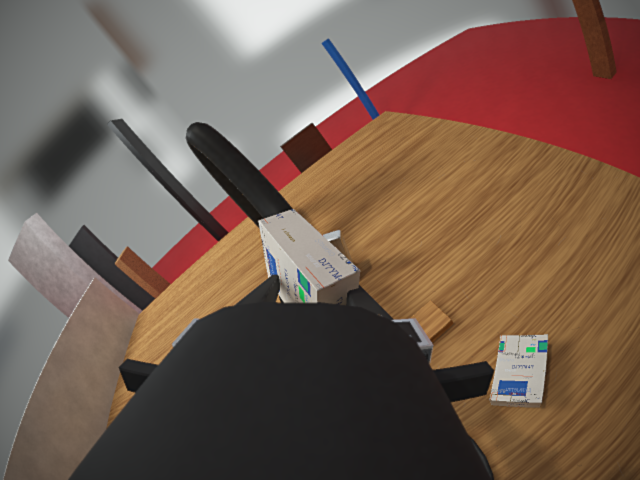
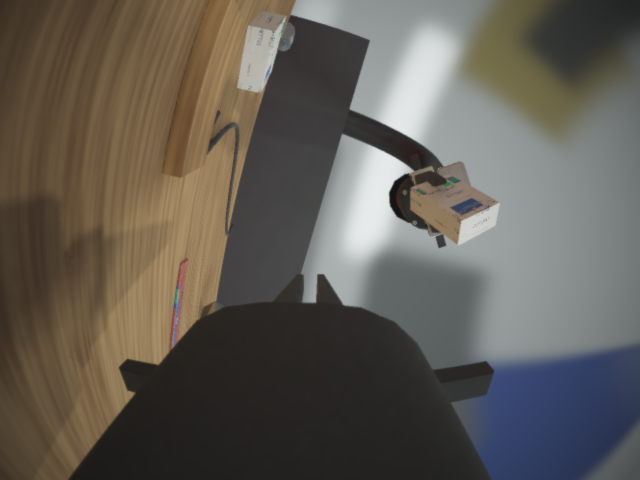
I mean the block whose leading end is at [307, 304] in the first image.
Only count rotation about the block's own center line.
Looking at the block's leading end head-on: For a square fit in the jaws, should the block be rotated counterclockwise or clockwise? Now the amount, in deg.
counterclockwise, 32°

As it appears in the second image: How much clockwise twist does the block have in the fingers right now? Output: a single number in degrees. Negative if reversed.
+32

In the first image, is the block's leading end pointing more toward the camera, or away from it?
away

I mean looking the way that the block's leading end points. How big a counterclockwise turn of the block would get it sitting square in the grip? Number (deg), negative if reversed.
-32

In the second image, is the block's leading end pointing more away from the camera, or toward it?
toward
